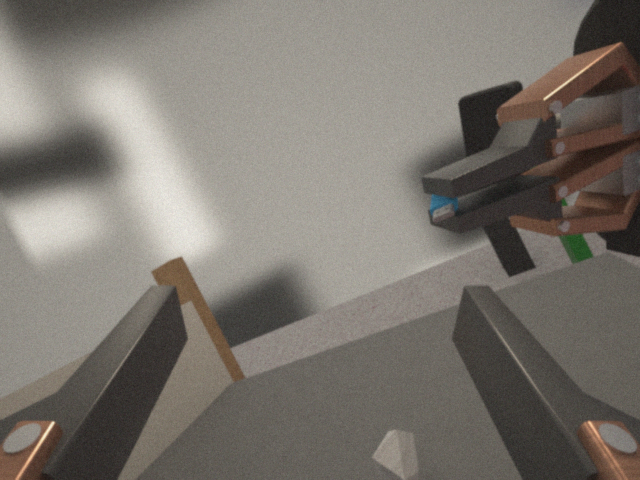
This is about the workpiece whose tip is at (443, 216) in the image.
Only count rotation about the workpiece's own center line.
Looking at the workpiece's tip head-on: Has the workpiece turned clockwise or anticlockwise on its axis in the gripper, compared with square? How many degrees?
17° anticlockwise
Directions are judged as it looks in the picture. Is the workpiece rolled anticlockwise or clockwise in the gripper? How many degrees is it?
17° anticlockwise
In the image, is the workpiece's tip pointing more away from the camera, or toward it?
Toward
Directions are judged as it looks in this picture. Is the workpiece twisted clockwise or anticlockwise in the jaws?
Anticlockwise
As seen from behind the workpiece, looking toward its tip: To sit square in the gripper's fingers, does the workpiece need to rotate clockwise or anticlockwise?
Anticlockwise
